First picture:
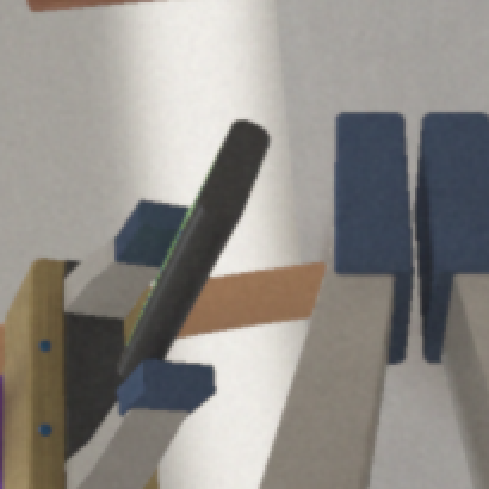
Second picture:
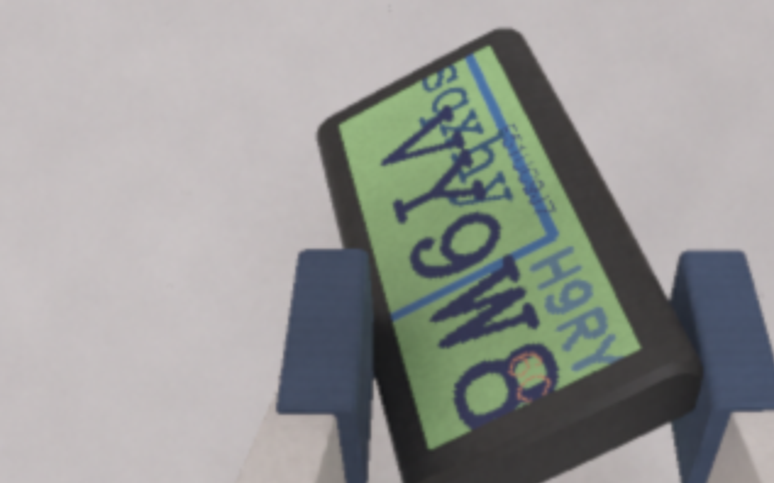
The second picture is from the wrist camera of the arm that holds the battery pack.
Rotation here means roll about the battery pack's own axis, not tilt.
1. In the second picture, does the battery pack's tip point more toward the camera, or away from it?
away

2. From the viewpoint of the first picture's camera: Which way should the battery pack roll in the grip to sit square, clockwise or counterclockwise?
counterclockwise

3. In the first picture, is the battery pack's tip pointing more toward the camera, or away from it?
toward
